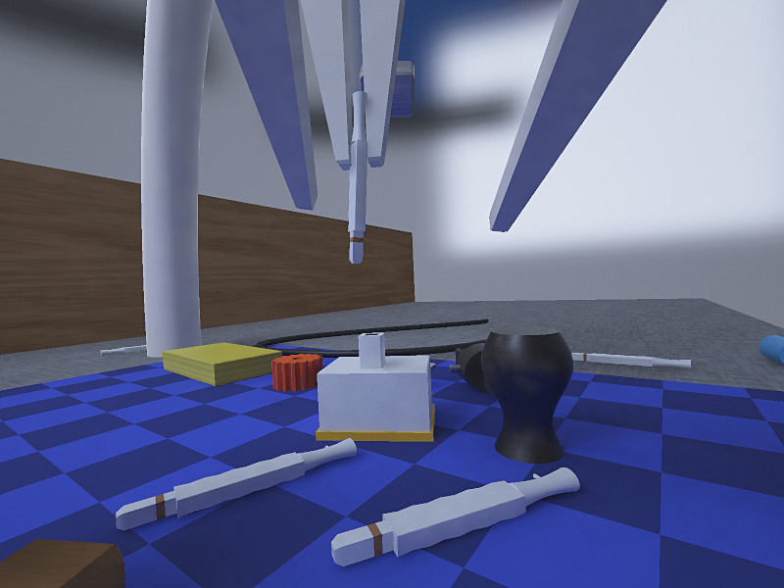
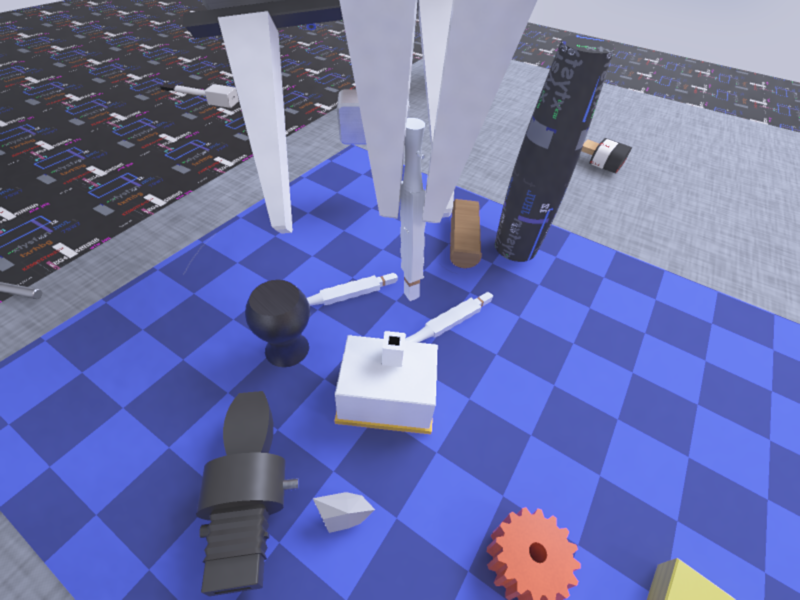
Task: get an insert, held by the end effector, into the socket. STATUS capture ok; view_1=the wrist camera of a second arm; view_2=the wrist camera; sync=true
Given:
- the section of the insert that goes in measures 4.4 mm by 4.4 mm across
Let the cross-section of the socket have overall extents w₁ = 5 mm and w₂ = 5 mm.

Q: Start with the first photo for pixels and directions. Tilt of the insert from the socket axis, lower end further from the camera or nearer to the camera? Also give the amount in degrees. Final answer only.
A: Further, 2.1°

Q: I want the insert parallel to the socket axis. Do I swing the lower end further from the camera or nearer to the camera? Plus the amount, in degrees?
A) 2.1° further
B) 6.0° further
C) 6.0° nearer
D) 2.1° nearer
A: D

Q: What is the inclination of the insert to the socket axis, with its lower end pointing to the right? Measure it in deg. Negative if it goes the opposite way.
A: -4.1

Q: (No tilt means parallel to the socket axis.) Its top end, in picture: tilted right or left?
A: right

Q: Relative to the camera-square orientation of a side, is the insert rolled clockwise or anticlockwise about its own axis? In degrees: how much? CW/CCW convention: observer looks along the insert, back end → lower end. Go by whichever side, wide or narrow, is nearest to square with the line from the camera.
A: Can't tell exactly from this view: somewhere between 13.0° anticlockwise and 57.0° anticlockwise. I'd look again from closer, or from another side.

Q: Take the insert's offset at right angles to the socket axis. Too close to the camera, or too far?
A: Too far.

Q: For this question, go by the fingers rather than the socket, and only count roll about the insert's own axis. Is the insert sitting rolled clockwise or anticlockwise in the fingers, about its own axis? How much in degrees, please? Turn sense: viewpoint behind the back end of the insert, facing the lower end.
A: Unclear from this view: probably between 9.0° anticlockwise and 38.0° anticlockwise. A closer look or another angle would help.

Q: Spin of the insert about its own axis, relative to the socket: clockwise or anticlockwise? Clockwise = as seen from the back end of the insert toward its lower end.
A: Anticlockwise

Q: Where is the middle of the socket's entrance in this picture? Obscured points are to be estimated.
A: (371, 334)

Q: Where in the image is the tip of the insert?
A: (355, 263)

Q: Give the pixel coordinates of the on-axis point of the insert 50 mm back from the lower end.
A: (358, 141)

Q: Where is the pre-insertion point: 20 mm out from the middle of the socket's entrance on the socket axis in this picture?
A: (369, 286)

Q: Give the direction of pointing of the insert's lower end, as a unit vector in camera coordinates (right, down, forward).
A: [-0.03, 1.00, 0.06]

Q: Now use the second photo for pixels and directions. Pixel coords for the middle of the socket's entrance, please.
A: (394, 340)

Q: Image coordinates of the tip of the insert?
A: (411, 297)

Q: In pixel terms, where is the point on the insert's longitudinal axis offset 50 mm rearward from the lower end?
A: (412, 184)

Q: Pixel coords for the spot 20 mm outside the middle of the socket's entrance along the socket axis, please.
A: (396, 311)

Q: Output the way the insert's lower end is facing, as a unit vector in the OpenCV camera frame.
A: [0.01, 0.69, 0.73]

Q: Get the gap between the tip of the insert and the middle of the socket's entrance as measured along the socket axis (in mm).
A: 30.0 mm

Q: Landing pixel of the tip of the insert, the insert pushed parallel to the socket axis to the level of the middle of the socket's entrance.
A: (406, 342)

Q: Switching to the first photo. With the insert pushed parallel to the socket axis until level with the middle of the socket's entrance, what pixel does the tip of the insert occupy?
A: (359, 334)

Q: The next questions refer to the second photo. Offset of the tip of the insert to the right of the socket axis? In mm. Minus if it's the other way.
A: 5.4

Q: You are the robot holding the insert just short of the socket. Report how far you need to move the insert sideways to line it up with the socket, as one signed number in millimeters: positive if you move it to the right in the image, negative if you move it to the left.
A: -5.4 mm
